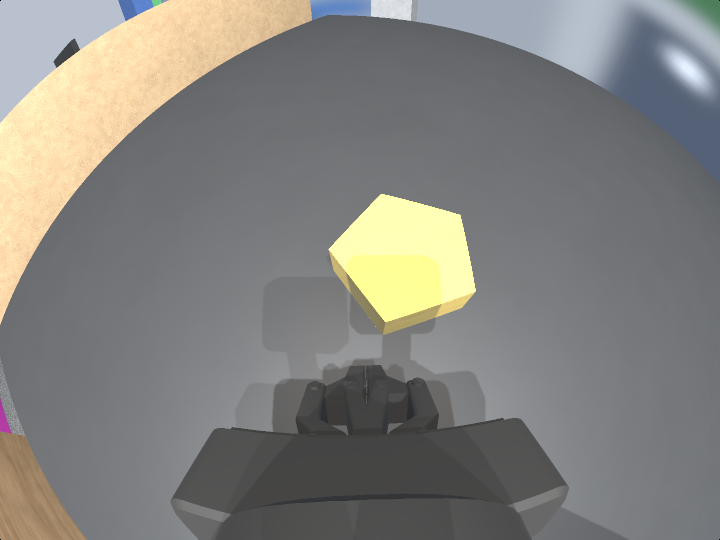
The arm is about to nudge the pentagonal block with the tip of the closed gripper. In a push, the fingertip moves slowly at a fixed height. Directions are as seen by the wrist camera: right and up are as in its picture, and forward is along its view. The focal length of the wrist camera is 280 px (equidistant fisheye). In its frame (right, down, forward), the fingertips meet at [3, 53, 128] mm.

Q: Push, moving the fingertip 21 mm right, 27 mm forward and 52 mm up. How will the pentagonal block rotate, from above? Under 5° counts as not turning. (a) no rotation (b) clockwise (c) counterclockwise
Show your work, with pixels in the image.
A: The push goes from [366, 380] to [402, 271].
In the image, it goes mostly up.
The center of mass is at [405, 260].
The push's line passes through the center of mass.
Pushing up, through the center of mass, slides it with almost no turn.
Answer: a
